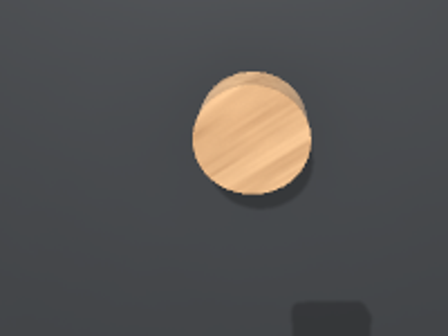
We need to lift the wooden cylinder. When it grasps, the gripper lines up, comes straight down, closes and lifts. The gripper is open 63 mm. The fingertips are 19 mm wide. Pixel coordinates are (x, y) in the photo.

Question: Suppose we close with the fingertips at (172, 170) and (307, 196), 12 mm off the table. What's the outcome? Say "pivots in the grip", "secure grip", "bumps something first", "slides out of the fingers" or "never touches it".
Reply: slides out of the fingers
